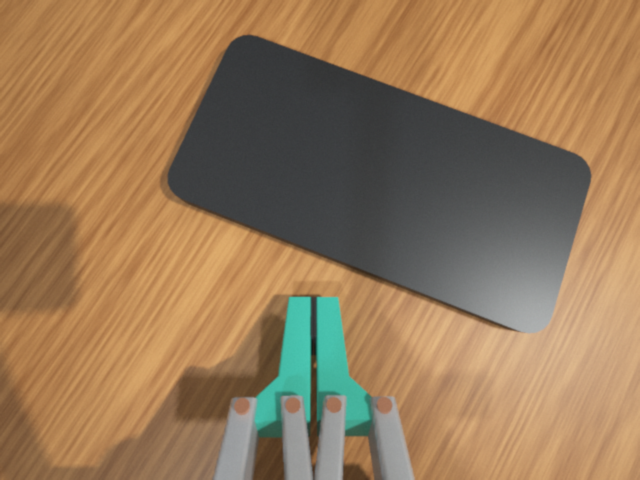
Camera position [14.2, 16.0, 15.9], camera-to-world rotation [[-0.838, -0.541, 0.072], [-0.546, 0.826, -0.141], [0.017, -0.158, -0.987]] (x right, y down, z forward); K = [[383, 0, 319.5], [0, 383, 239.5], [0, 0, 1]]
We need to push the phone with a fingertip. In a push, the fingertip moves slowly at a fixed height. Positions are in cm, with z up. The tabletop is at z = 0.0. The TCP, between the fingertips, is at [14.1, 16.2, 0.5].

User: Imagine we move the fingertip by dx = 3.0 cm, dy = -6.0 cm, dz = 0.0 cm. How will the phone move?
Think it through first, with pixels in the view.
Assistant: The push goes from [313, 307] to [331, 148].
In the view, it goes mostly up.
The center of mass is at [379, 179].
The push's line passes left of the center of mass.
Pushing up, left of the center of mass, turns it clockwise.
Answer: It slides, and turns clockwise by about 25° (seen from above).

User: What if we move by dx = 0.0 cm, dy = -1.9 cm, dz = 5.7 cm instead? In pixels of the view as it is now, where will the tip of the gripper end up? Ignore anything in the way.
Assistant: [354, 247]

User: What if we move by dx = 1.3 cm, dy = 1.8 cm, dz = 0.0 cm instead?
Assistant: [260, 328]
